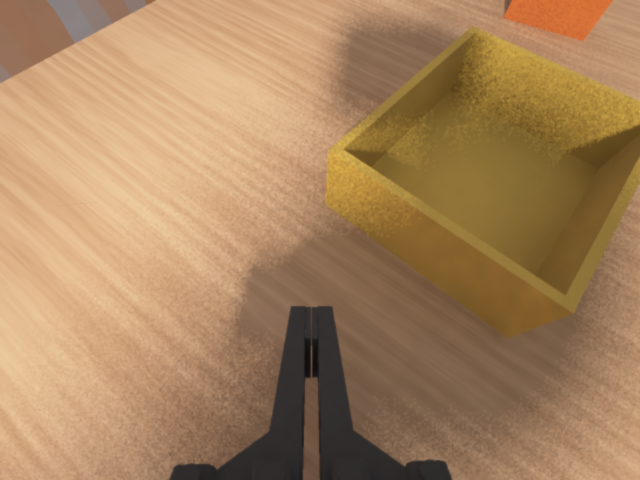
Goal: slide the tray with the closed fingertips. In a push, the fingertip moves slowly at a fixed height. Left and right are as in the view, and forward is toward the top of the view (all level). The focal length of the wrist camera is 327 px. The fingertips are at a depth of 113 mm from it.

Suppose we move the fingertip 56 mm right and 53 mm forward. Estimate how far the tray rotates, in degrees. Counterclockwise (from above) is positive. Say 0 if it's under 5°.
0
